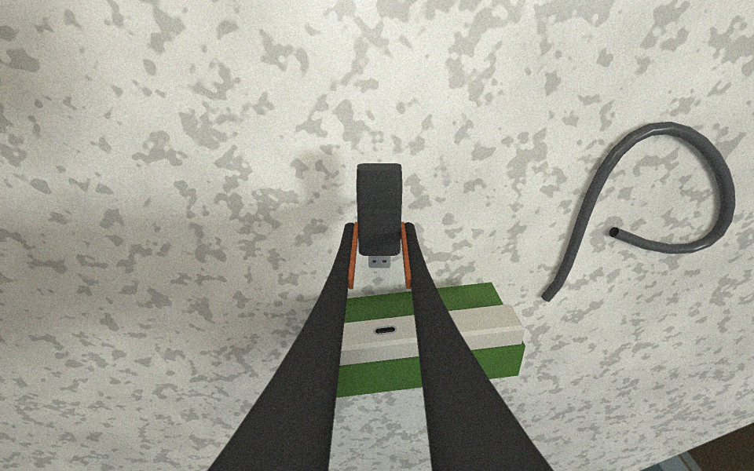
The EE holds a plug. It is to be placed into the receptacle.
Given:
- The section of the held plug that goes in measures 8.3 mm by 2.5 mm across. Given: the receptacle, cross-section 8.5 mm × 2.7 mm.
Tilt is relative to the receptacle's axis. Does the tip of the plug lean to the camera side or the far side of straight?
It leans to the camera side, by 2°.
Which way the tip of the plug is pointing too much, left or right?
It points too much to the left.
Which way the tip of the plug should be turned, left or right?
It should be turned to the right.
